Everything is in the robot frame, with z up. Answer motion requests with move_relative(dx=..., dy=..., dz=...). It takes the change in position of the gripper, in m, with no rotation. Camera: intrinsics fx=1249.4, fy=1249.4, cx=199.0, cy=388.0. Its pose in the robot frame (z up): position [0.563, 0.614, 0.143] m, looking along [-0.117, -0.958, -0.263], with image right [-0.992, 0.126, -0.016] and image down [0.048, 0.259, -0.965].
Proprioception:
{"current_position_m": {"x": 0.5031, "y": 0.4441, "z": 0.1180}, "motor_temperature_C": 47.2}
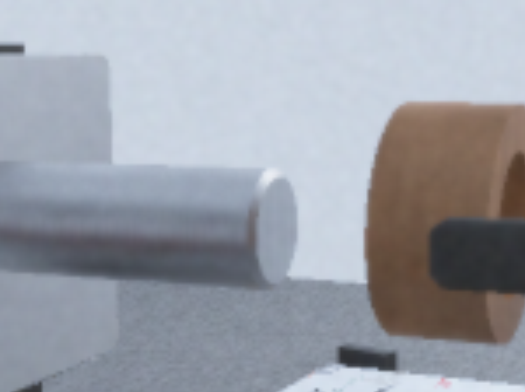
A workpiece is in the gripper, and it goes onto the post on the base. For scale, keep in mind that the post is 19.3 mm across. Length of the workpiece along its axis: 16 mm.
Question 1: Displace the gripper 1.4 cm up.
move_relative(dx=0.0000, dy=0.0000, dz=0.0140)
